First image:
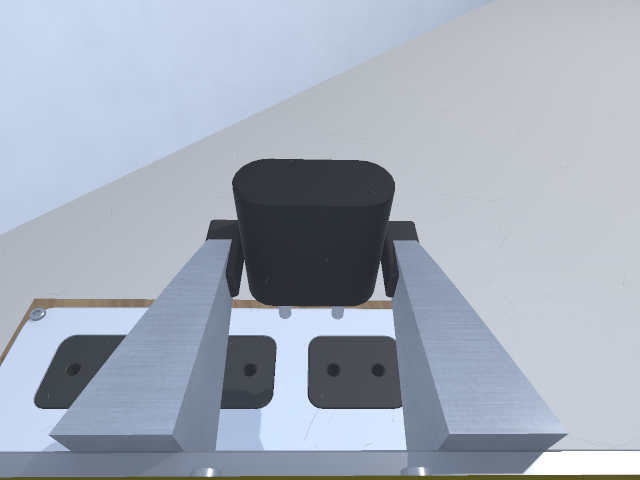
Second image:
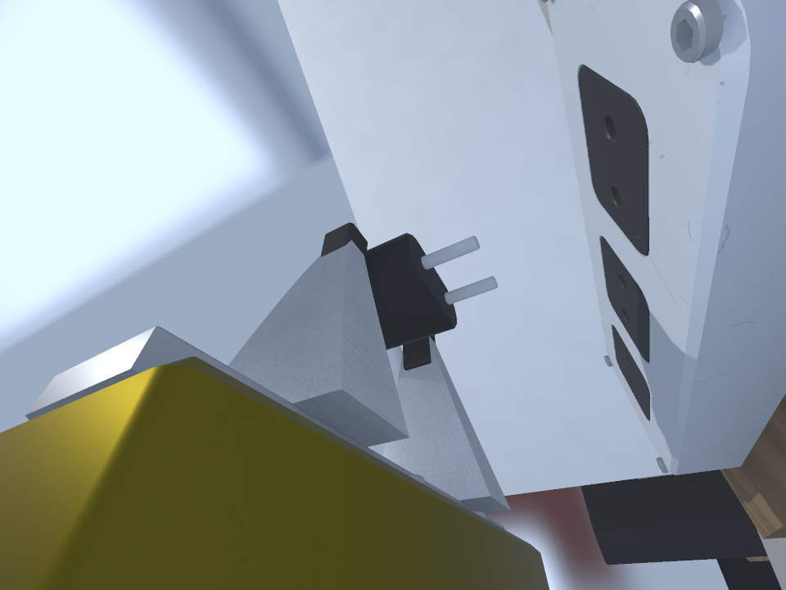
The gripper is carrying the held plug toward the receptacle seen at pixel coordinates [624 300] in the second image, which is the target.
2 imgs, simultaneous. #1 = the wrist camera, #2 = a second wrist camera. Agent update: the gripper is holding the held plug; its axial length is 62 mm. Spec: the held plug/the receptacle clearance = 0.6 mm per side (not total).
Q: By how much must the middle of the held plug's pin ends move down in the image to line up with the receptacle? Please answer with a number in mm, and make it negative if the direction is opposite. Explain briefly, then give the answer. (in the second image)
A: Tip at [487, 262], receptacle at [624, 300]
Gap along the axis ≈ 35.6 mm
Pushed straight in, it lands at [611, 215]
Its miss has a component of 84.1 px up in the image
Scale that way ≈ 3.27 px/mm
Offset = 84.1 / 3.27 = 25.7 mm
Answer: 25.7
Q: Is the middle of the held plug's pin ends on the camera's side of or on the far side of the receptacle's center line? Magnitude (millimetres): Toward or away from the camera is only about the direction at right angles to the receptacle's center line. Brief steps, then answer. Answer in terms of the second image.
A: The second image: tip at [487, 262], receptacle at [624, 300]
The first image: tip at [311, 314], receptacle at [226, 369]
Let g be the gap along the axis, d the offset away from the second image's camera, and s the offset downward in the second image
s ≈ -25.7 mm
In the second image it looks 29.5 mm out along the axis: 0.98 g + 0.2 d + 0.02 s = 29.5
In the first image it looks 6.8 mm out along the axis: 0.47 g + 0.8 d - 0.38 s = 6.8
Solving: g = 35.7 mm, d = -24.7 mm
Answer: 24.7 mm to the camera's side
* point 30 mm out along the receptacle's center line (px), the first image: [214, 332]
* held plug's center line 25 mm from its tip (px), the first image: [312, 271]
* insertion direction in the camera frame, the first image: [-0.02, 0.69, 0.72]
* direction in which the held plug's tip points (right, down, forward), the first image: [-0.03, 0.69, 0.72]
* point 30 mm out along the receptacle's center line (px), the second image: [533, 327]
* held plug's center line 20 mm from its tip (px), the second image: [429, 284]
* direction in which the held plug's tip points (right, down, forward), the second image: [0.88, -0.33, -0.35]
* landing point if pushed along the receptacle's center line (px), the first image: [310, 360]
